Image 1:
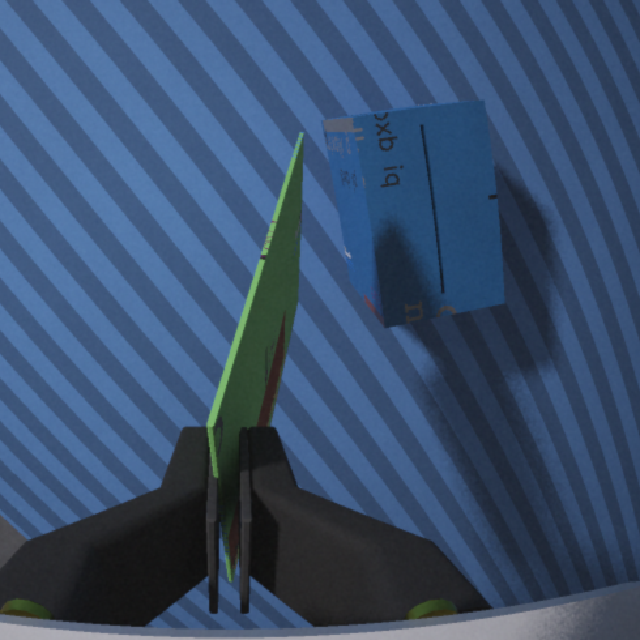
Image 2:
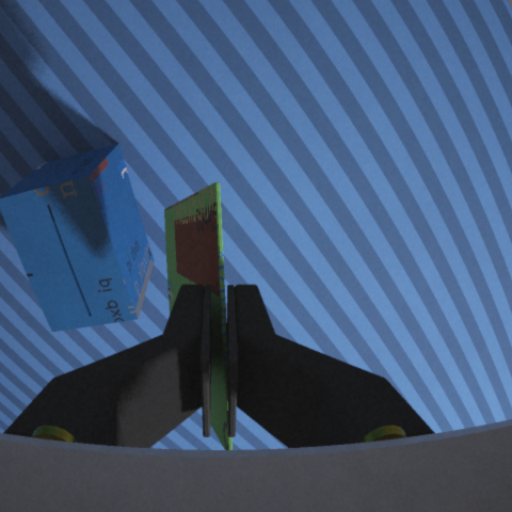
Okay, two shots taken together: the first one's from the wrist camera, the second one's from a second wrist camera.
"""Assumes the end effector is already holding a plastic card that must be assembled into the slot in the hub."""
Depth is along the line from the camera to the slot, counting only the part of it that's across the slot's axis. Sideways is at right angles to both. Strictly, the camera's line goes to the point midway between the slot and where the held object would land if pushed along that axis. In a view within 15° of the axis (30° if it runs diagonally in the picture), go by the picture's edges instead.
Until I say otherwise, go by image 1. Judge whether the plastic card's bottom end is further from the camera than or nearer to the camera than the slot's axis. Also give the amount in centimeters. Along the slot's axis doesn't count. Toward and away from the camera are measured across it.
3.76 cm nearer
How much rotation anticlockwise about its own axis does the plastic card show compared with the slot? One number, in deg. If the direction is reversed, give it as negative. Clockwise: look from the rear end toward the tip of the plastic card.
-13
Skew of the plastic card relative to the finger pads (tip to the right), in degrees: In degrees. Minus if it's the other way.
13
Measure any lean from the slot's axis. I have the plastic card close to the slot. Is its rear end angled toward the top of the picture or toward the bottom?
Bottom
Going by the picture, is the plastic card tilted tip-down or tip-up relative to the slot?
tip-up
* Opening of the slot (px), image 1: (434, 211)
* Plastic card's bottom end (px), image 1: (299, 225)
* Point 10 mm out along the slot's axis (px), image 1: (446, 217)
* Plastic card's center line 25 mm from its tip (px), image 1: (285, 283)
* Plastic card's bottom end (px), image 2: (168, 282)
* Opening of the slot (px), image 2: (69, 263)
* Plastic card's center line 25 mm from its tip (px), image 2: (178, 290)
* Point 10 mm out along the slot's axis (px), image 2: (62, 275)
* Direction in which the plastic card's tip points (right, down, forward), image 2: [-0.23, 0.04, 0.97]
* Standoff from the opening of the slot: 1.87 cm
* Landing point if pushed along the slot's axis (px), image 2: (173, 259)
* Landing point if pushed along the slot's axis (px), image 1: (292, 214)
